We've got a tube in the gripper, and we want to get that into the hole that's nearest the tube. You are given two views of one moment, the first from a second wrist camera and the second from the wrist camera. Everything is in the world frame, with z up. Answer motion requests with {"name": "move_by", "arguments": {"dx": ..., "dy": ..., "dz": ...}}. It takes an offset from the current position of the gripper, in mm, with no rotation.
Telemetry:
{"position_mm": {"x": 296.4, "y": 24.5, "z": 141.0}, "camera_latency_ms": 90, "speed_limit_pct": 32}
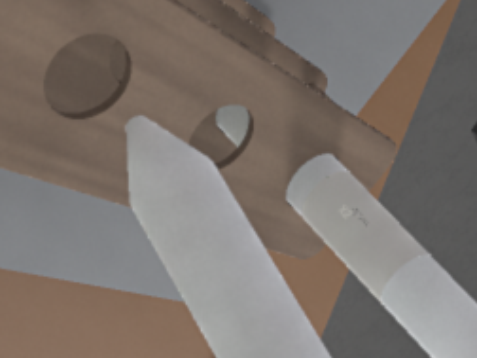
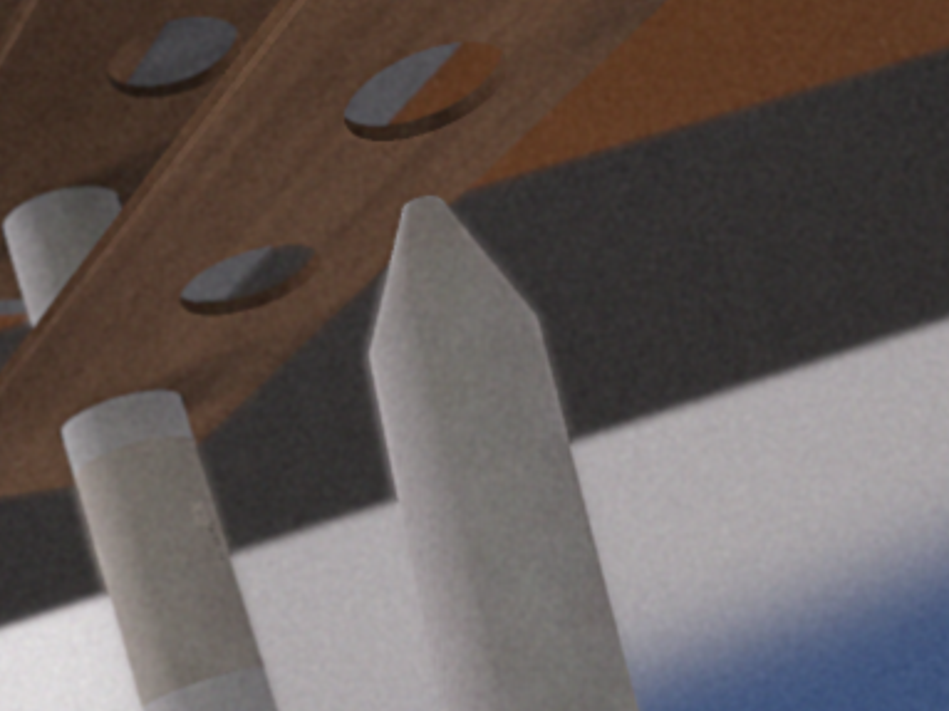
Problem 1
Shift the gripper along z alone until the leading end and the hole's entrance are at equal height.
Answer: {"name": "move_by", "arguments": {"dx": 0.0, "dy": 0.0, "dz": -7.9}}
